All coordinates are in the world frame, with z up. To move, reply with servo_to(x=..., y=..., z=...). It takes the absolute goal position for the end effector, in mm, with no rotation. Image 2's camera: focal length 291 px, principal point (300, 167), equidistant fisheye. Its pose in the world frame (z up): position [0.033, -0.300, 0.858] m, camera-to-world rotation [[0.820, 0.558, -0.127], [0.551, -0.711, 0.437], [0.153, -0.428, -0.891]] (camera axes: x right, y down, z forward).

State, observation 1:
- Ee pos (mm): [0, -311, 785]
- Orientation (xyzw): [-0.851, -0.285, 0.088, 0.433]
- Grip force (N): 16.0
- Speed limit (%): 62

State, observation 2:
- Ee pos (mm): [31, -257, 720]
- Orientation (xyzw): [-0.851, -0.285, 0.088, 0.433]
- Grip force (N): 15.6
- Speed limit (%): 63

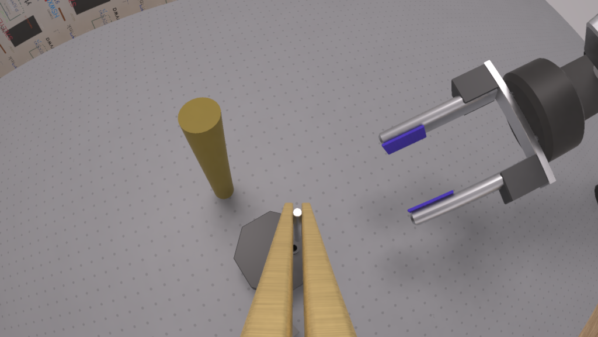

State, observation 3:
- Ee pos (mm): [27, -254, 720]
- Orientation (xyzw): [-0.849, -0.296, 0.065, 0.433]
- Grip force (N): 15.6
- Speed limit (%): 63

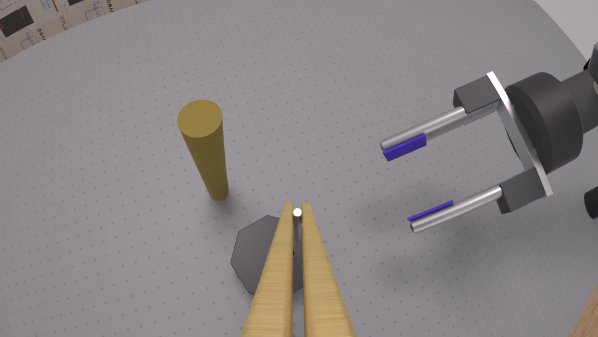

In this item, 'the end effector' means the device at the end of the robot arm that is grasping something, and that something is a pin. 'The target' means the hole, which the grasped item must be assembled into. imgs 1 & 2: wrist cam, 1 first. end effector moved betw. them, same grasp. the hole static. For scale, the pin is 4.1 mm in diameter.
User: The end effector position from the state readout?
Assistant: [27, -254, 720]
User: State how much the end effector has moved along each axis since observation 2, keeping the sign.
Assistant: [-4, 3, 0]
